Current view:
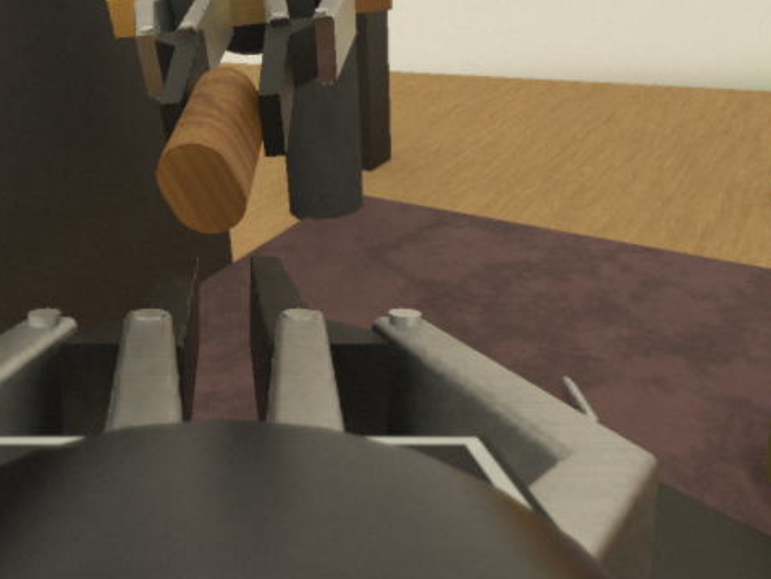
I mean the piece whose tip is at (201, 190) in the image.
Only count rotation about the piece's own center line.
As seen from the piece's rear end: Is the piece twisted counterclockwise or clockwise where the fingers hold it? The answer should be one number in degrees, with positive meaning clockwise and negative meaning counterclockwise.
20
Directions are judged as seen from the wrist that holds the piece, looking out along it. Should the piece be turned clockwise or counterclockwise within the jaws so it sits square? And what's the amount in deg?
20 degrees counterclockwise
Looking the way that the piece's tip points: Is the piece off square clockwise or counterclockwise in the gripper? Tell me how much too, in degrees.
20 degrees clockwise
